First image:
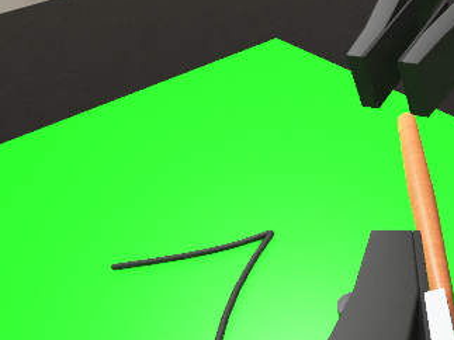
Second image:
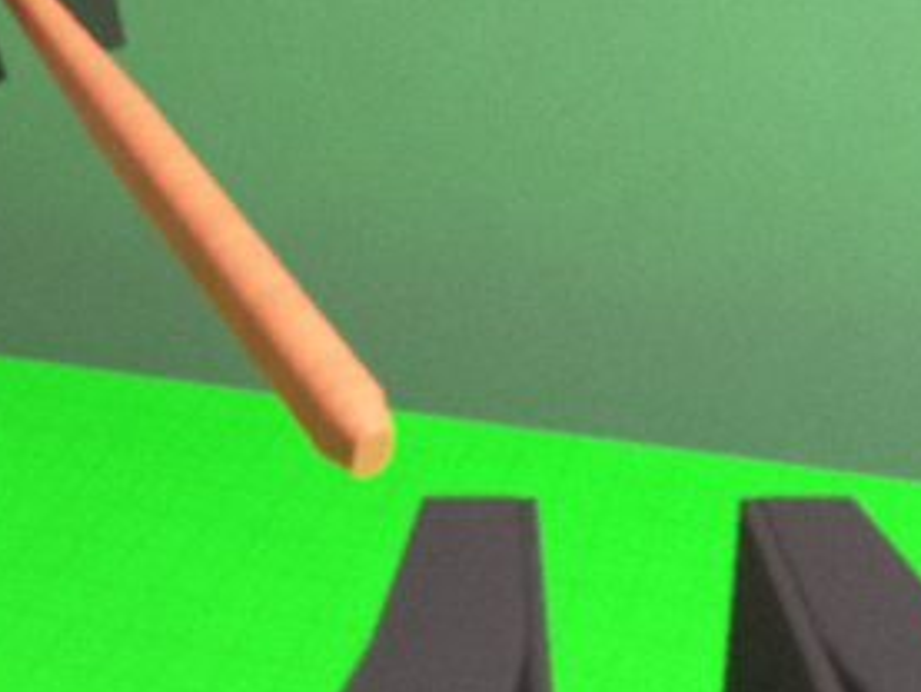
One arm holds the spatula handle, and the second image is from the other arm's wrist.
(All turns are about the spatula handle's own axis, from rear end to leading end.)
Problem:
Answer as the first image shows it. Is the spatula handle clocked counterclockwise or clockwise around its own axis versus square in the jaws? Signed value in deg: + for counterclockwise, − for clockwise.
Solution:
+16

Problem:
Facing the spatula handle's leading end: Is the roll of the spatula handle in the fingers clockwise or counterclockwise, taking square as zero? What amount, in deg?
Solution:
16 deg clockwise

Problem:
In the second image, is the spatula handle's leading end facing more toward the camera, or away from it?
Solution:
toward
